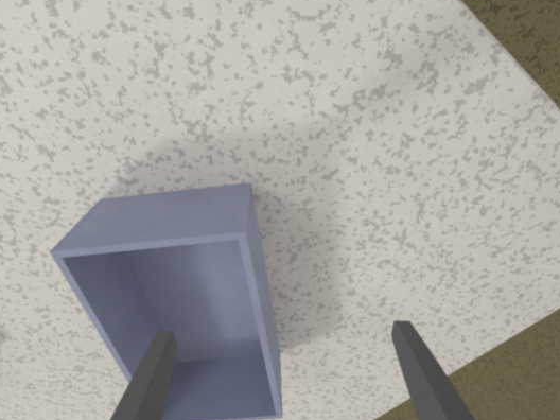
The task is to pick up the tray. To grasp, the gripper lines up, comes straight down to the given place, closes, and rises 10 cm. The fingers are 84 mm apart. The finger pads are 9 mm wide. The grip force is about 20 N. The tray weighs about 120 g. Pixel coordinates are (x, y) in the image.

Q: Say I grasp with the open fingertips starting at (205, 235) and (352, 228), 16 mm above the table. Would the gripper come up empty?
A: No.
